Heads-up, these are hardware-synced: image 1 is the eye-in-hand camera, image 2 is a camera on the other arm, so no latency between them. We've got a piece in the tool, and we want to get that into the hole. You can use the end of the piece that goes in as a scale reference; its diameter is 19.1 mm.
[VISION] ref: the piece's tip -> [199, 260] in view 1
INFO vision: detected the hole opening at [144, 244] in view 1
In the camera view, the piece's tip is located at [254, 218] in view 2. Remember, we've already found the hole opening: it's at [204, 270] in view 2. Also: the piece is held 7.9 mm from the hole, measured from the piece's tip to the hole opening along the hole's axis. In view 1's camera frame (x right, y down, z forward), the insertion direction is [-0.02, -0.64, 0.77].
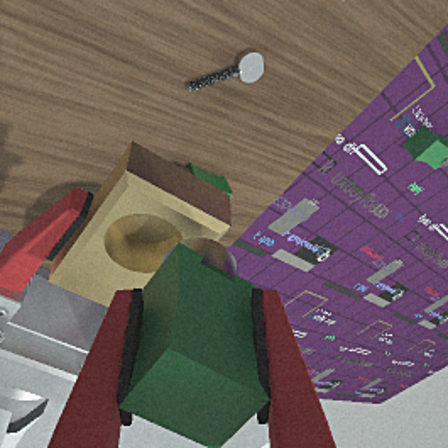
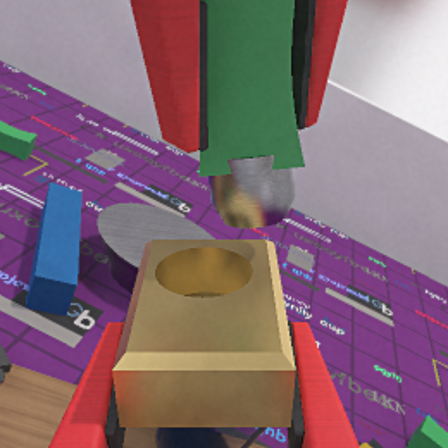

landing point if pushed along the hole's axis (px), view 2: [253, 248]
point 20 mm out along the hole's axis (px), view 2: [202, 184]
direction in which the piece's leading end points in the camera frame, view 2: [0.10, 0.93, 0.36]
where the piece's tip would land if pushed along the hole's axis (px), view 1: [200, 239]
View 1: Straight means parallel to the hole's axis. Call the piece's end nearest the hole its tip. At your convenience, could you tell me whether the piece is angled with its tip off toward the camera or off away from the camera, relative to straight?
Away
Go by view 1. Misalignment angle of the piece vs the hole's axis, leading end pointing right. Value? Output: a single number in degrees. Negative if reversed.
+1
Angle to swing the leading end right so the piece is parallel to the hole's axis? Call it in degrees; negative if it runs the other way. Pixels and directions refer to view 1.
-1
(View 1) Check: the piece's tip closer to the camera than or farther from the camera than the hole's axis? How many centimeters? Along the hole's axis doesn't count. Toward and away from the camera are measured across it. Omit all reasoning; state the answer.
0.35 cm closer
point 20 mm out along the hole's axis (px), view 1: [135, 300]
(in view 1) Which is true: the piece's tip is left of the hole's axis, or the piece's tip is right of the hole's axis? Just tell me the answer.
right
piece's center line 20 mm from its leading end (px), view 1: [197, 310]
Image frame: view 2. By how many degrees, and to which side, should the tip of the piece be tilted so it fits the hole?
6° to the left
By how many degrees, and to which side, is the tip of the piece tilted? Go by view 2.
6° to the right
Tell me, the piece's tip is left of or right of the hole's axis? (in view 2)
right
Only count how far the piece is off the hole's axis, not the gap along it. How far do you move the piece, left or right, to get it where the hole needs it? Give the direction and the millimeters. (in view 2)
11.2 mm left
